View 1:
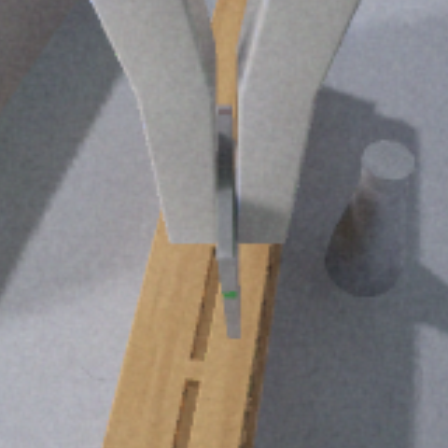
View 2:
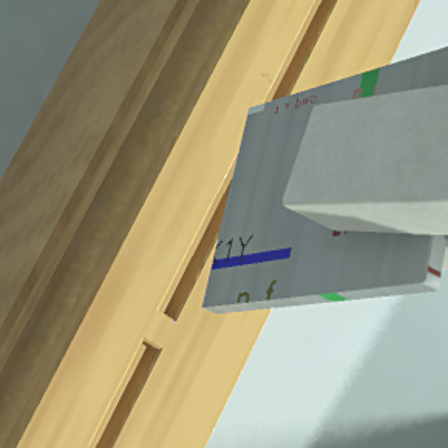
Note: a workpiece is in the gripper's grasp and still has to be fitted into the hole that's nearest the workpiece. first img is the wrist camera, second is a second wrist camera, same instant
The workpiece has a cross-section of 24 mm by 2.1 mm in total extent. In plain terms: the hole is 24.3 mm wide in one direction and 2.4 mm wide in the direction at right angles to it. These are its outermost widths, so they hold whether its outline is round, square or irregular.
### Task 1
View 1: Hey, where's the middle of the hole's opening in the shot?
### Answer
(209, 300)
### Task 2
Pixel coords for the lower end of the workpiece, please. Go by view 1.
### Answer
(233, 272)
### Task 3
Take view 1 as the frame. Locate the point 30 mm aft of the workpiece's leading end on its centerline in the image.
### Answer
(225, 184)
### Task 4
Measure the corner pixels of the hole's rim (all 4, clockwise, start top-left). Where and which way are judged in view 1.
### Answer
(213, 246), (226, 247), (204, 360), (191, 358)
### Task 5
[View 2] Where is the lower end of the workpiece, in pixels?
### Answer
(231, 208)
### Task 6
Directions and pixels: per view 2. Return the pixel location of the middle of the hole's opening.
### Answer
(212, 225)
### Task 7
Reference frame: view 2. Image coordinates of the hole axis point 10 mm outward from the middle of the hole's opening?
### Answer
(259, 227)
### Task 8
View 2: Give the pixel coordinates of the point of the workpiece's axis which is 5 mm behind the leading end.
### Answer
(261, 202)
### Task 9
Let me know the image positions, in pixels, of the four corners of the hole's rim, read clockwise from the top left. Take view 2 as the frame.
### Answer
(249, 133), (263, 144), (174, 319), (159, 310)
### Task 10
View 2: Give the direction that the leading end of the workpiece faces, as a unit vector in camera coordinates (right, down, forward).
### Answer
[-0.58, 0.13, 0.80]
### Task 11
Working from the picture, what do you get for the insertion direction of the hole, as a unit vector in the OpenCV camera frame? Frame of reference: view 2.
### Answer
[-0.50, -0.01, 0.87]
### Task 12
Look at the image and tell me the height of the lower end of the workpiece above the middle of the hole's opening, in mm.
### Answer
10 mm
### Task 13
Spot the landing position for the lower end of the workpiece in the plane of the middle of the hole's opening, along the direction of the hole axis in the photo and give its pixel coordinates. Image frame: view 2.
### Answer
(184, 207)
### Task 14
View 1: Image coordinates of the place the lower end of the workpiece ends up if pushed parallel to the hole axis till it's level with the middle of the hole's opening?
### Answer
(233, 303)
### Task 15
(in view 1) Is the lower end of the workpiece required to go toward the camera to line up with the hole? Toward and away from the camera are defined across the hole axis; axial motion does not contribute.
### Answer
No
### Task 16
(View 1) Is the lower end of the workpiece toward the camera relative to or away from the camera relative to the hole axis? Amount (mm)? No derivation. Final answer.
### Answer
Toward, 1 mm
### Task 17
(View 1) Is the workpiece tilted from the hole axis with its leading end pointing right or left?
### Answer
Right
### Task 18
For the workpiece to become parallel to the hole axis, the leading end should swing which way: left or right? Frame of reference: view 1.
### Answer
Left
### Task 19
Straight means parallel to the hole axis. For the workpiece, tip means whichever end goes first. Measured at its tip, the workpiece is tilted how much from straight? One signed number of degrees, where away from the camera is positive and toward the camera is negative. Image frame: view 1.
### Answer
+10.0°
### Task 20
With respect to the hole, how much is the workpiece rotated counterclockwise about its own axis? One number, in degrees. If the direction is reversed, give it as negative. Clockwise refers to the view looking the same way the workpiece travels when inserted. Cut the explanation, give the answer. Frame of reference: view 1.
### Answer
8.8
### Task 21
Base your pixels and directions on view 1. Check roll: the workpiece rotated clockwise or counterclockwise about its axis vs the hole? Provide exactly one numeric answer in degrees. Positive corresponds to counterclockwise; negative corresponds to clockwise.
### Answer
8.8
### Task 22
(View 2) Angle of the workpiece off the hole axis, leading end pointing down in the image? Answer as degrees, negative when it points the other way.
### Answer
8.6
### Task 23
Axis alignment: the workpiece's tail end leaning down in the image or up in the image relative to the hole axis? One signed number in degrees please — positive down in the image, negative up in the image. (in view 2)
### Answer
-8.6
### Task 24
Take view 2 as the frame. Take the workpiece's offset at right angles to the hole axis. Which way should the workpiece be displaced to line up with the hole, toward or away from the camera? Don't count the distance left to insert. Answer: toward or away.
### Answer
away
